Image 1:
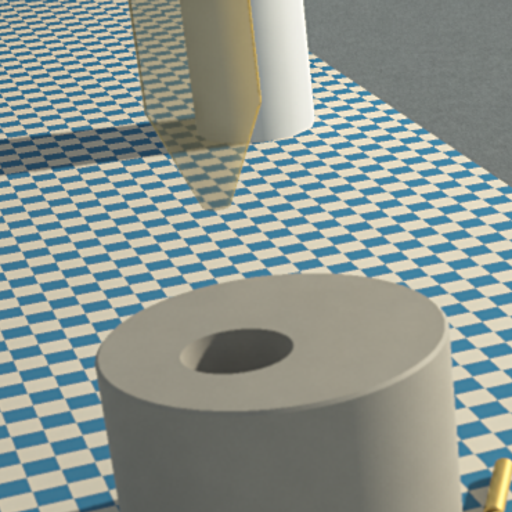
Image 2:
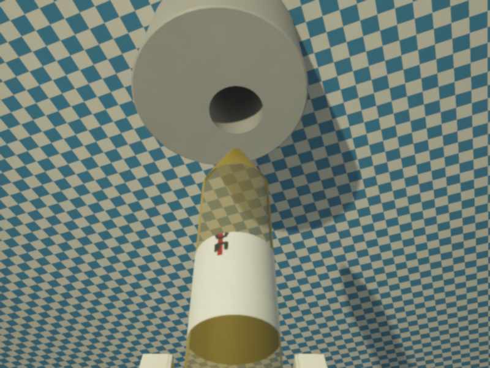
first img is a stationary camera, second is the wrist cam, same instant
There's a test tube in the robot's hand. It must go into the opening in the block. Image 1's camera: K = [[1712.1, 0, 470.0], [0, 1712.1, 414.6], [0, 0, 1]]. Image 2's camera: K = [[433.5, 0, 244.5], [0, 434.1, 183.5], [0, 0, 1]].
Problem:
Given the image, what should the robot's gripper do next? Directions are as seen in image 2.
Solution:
It's lined up and straight, so slide it straight in.
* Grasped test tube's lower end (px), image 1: (216, 206)
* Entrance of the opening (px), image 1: (237, 350)
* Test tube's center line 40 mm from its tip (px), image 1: (192, 24)
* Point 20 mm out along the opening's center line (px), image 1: (226, 268)
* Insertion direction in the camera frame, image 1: [0.06, 0.90, 0.43]
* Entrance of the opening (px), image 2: (236, 110)
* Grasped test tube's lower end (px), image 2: (235, 154)
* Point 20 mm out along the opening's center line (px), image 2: (235, 134)
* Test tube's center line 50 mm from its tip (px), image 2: (234, 244)
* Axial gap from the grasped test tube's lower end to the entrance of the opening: 34.7 mm
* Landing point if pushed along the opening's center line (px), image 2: (236, 111)
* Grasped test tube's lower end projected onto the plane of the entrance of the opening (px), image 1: (235, 350)
